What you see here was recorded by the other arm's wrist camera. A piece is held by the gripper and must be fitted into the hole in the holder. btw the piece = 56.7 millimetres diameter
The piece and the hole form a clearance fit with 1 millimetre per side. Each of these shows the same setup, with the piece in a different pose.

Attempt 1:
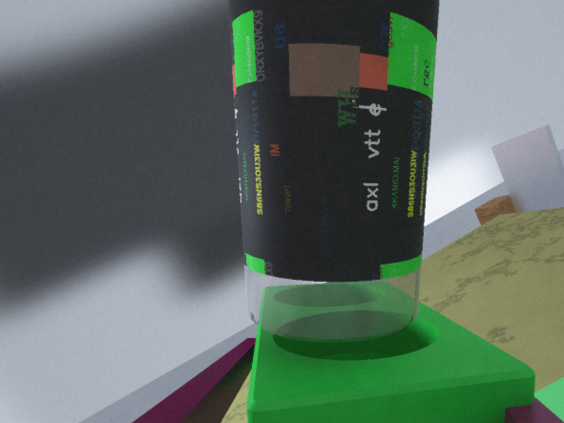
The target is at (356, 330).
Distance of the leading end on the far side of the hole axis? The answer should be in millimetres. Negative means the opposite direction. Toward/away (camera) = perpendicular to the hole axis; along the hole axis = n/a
-5.6
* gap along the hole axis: 8.9 mm

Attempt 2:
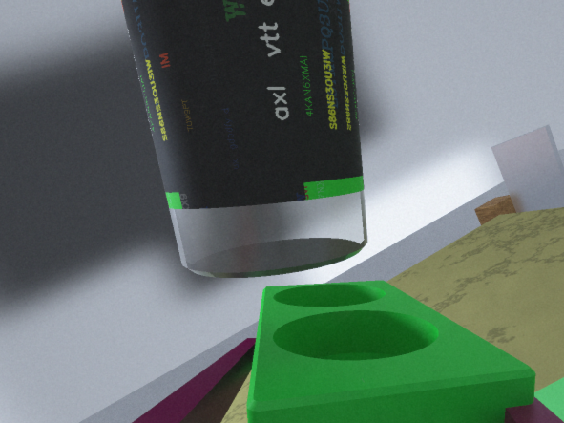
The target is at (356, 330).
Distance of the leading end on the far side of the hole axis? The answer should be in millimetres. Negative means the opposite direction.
-8.0
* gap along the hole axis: 29.0 mm

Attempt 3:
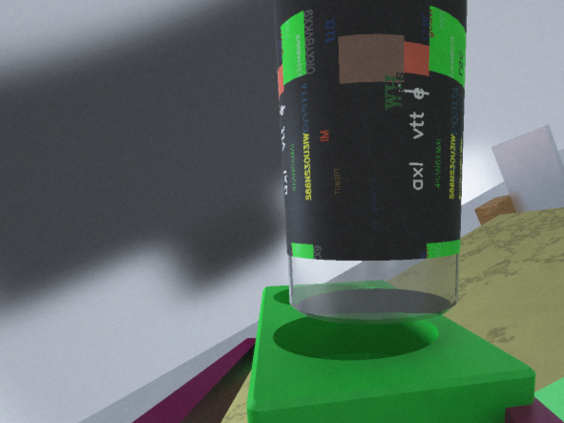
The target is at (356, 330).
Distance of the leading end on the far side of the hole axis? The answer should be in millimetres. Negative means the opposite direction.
-4.6
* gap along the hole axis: 11.0 mm

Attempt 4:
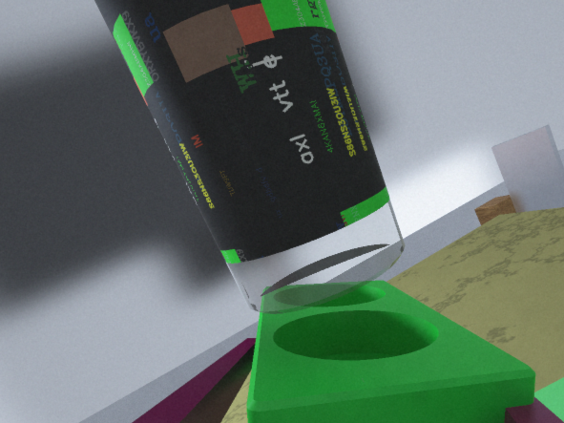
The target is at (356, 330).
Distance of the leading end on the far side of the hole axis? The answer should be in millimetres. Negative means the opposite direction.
-1.6
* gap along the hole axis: 20.7 mm

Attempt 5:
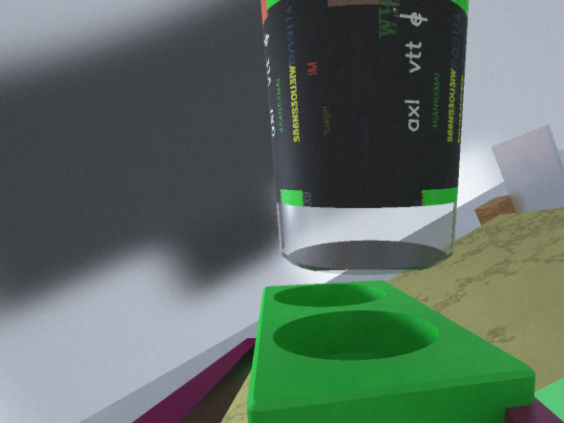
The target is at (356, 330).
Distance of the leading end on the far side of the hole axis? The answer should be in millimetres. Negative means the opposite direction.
-5.3
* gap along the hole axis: 27.9 mm

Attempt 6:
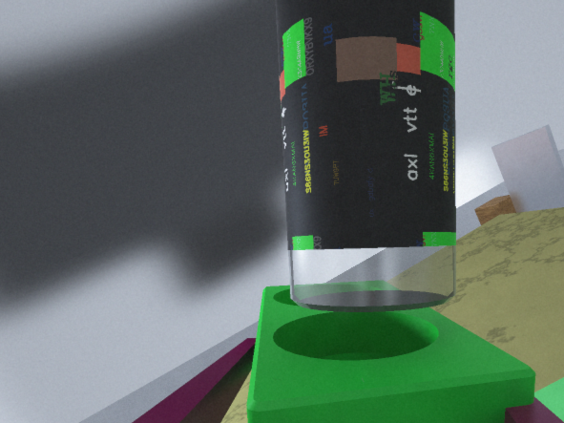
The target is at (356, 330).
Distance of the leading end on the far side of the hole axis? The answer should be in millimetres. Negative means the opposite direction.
-2.3
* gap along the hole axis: 11.9 mm
